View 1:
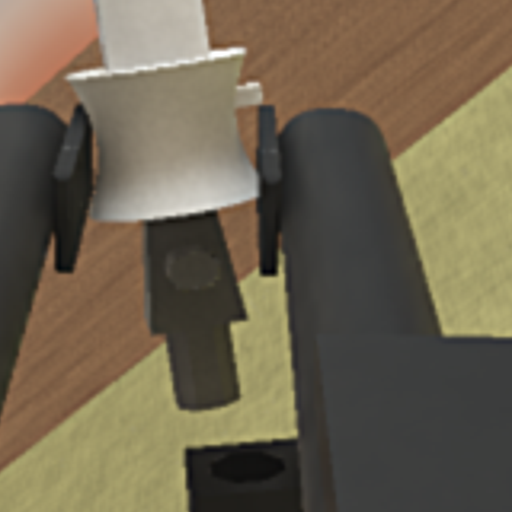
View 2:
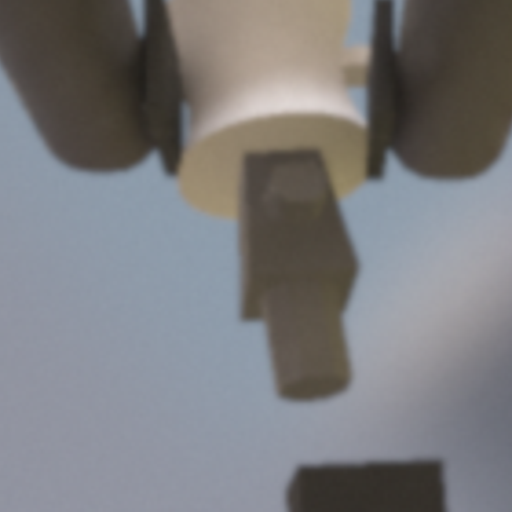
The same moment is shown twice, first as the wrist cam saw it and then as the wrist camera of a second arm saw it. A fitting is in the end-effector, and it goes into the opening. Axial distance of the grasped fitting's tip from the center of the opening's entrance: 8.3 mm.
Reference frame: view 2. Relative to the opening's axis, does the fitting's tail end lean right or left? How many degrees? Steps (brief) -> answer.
Tip at (314, 389)
30 mm back along its center line: (266, 100)
If it were straight, that would be at (293, 81)
The difference has a component of 29.1 px left
At about 10.35 px/mm, that's 29.1 / 10.35 = 2.8 mm
Its tail end leans asin(2.8 / 30) = 5° that way, so its tip points right
So: Left, 5 degrees

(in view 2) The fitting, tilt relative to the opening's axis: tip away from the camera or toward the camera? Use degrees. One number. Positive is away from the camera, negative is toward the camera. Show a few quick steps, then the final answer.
Tip at (314, 389)
30 mm back along its center line: (266, 100)
If it were straight, that would be at (293, 81)
The difference has a component of 14.6 px away from the camera
At about 4.09 px/mm, that's 14.6 / 4.09 = 3.6 mm
Its tail end leans asin(3.6 / 30) = 7° that way, so its tip points toward the camera
So: -7
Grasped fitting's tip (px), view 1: (208, 402)
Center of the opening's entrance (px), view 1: (247, 466)
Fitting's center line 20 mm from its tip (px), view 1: (180, 226)
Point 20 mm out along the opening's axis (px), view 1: (237, 297)
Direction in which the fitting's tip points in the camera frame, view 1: [0.15, 0.98, 0.13]
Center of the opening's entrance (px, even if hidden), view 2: (361, 475)
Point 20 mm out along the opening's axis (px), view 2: (347, 269)
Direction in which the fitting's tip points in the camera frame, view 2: [0.17, 0.97, -0.19]
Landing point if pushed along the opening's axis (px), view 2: (320, 476)
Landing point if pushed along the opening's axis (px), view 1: (212, 471)

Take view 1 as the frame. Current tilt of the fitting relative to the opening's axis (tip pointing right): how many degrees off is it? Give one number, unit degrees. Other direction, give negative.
5

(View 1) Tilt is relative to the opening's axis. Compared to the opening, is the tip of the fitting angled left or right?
Right.
